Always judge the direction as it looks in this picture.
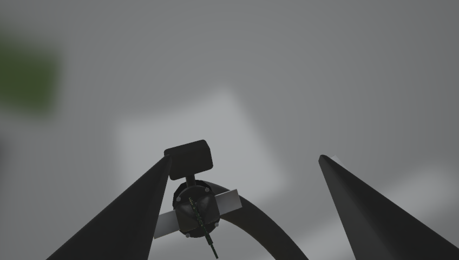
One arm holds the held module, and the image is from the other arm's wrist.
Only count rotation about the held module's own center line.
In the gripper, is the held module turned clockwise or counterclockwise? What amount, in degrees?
counterclockwise, 10°

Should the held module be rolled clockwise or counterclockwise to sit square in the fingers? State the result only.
clockwise
